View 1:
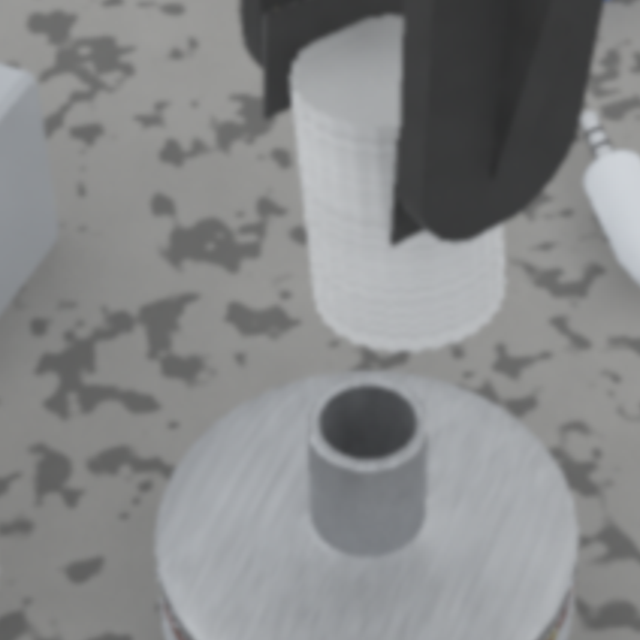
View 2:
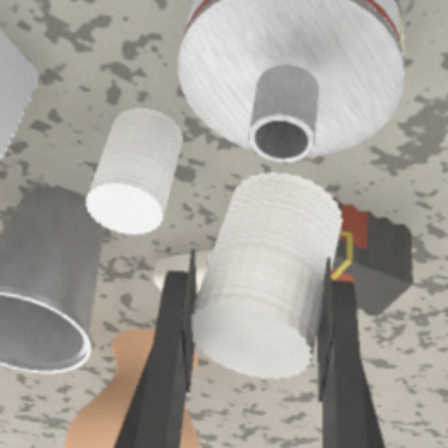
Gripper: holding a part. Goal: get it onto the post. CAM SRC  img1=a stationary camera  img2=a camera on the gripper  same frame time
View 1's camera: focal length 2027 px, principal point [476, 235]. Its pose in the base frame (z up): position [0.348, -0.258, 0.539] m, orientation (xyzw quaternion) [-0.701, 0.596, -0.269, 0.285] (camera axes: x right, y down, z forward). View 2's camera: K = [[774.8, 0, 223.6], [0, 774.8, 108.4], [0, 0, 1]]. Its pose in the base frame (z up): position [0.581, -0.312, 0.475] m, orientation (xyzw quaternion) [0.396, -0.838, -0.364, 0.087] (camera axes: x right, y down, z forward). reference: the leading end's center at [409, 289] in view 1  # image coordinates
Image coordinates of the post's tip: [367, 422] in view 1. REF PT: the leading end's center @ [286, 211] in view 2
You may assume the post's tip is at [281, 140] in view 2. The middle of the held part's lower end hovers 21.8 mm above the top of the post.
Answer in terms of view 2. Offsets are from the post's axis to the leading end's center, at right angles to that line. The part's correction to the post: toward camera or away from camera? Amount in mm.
Away from camera, 4 mm.
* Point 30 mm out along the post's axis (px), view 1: [367, 234]
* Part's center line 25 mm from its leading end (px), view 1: [395, 96]
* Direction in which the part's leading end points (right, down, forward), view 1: [0.04, 0.79, 0.61]
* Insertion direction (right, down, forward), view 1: [-0.04, 0.72, 0.69]
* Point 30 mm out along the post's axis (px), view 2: [266, 257]
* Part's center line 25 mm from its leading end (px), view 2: [253, 325]
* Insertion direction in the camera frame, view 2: [0.14, -0.68, 0.72]
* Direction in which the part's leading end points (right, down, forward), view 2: [0.27, -0.65, 0.71]
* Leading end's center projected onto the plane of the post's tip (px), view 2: [295, 129]
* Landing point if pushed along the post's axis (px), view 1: [407, 422]

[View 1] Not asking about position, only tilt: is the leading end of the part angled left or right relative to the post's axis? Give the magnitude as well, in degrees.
Right, 4°

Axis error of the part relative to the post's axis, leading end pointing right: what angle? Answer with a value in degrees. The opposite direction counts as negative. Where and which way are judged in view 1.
4
